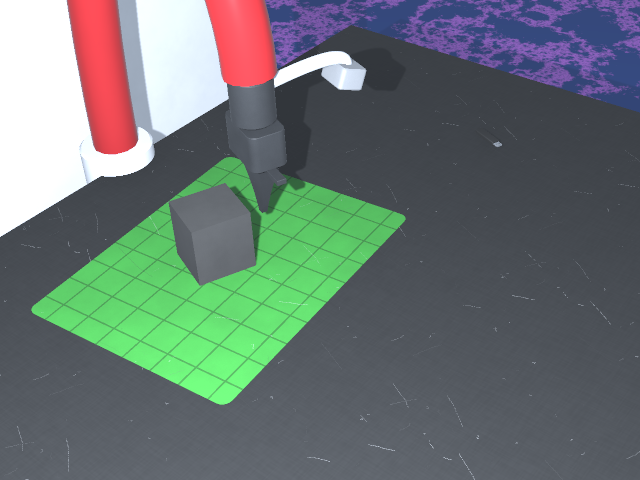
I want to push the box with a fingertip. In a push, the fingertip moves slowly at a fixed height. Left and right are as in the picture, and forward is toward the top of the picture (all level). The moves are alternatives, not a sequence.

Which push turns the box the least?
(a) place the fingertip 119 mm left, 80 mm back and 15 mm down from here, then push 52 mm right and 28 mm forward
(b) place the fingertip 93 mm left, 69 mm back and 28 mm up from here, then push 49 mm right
(a)

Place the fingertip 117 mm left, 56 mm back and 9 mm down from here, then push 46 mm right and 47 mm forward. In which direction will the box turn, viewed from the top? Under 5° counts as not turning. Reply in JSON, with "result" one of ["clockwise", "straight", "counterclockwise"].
{"result": "clockwise"}

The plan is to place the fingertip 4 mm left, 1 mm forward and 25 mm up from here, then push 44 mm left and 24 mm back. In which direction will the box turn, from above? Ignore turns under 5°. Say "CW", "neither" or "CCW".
CCW
